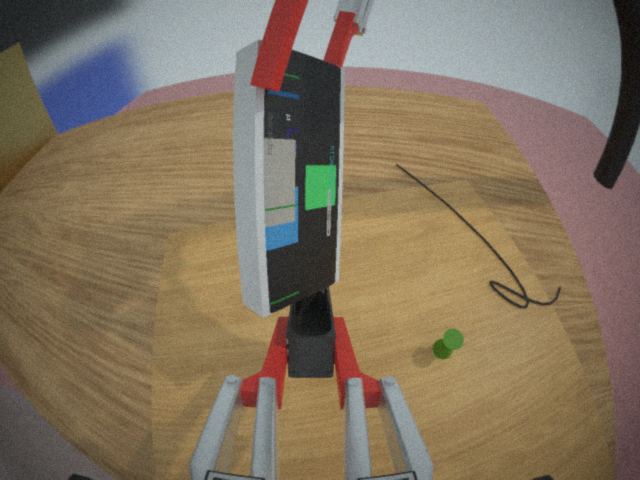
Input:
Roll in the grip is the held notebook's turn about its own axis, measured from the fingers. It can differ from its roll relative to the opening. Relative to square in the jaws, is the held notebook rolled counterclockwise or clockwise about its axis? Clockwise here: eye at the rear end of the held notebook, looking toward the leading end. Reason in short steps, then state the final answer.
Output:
Across its leading end, its midline runs from (253, 310) to (328, 277)
Square in the fingers, that would run from (270, 317) to (312, 272)
So it's rolled about 23° clockwise
So: clockwise

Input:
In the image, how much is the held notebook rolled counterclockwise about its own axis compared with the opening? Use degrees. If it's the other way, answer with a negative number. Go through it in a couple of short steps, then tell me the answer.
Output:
Across its leading end, its midline runs from (253, 310) to (328, 277)
Matched to the opening, that would run from (291, 320) to (297, 271)
So it's rolled about 44° clockwise
So: -44

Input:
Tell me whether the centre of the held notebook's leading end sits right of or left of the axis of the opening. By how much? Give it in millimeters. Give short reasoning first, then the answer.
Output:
Leading end at (295, 292), opening at (311, 306)
Gap along the axis ≈ 9.4 mm
Pushed straight in, it lands at (295, 306)
Its miss has a component of 15.7 px left
Scale that way ≈ 1.75 px/mm
Offset = 15.7 / 1.75 = 9.0 mm
So: 9.0 mm left

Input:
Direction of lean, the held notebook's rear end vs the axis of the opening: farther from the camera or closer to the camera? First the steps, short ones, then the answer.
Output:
If it were straight, the held notebook would be seen about 64° from end-on
It's seen about 62° from end-on
Its rear end leans 64 - 62 = 2° closer to the camera, so its leading end points farther from the camera
So: closer
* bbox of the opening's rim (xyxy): [290, 285, 331, 335]
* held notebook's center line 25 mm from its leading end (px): (294, 249)
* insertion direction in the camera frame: [-0.02, 0.97, 0.26]
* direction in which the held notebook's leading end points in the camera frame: [-0.02, 0.96, 0.29]
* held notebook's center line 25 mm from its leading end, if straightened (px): (294, 249)
